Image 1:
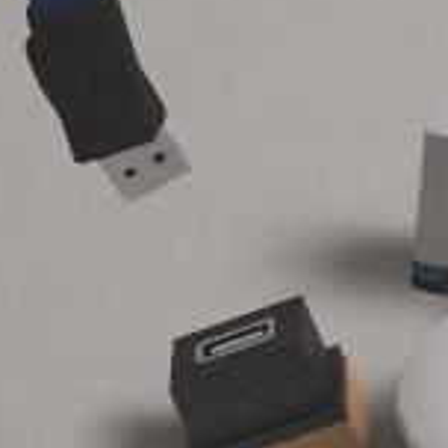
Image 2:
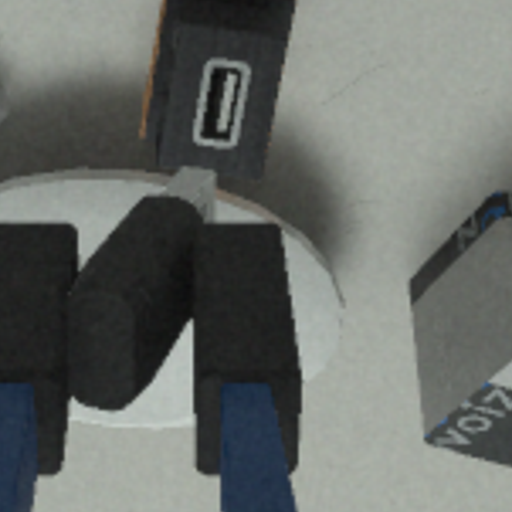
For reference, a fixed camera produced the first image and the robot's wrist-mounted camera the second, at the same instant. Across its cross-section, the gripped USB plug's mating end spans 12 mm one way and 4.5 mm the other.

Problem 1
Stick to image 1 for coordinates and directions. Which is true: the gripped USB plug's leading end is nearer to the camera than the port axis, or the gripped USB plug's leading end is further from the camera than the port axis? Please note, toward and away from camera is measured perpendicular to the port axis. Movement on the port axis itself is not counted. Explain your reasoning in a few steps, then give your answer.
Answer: Image 1: tip at (156, 179), port at (235, 340)
Image 2: tip at (198, 212), port at (221, 103)
Let g be the gap along the axis, d the offset away from image 1's camera, and s the offset to the right in image 1
s ≈ -0.4 mm
In image 1 it looks 29.1 mm out along the axis: 0.89 g + 0.46 d = 29.1
In image 2 it looks -4.2 mm across the axis (right is positive): 1.0 d - 0.02 s = -4.2
Solving: g = 34.9 mm, d = -4.2 mm
Final answer: nearer
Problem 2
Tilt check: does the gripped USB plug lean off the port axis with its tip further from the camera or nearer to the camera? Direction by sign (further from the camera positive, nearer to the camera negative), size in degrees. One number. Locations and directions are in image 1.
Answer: 17
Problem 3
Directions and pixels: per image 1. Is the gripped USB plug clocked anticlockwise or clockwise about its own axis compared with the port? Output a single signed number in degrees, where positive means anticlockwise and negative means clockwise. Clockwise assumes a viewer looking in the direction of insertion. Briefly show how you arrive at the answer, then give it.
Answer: Across its tip, its midline runs from (123, 196) to (188, 162)
Matched to the port, that would run from (123, 192) to (189, 166)
So it's rolled about 9° anticlockwise
Final answer: 9
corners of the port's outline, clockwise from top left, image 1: (202, 345), (268, 321), (268, 336), (201, 359)
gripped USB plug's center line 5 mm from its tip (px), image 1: (143, 159)
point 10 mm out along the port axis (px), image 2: (223, 130)
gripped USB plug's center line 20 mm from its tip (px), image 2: (146, 284)
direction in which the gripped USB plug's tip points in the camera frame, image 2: [0.30, -0.21, 0.93]
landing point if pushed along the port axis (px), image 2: (194, 103)
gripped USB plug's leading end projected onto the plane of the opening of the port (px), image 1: (238, 352)
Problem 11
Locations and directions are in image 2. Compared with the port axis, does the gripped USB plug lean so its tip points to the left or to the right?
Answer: right
